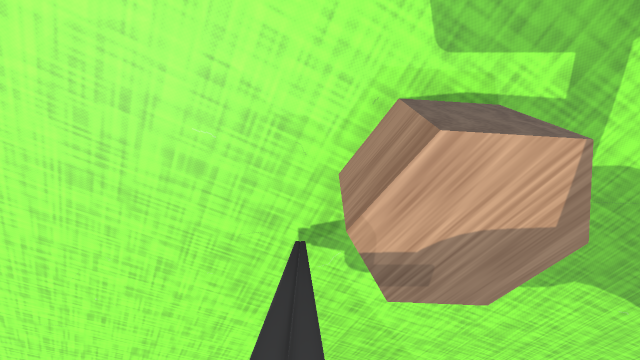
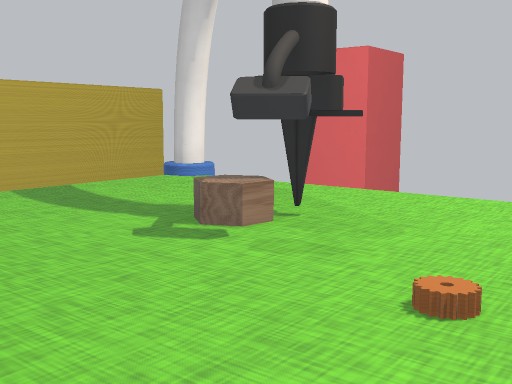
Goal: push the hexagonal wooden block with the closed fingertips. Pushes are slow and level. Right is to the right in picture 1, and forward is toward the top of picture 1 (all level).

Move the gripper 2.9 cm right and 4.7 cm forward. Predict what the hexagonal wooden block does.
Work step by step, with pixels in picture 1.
The push goes from [301, 249] to [369, 163].
In picture 1, it goes mostly up.
The center of mass is at [443, 202]. Projected to the push's height, it's at [434, 190].
The push's line passes left of the center of mass.
Pushing up, left of the center of mass, turns it clockwise.
Answer: It slides, and turns clockwise by about 30° (seen from above).
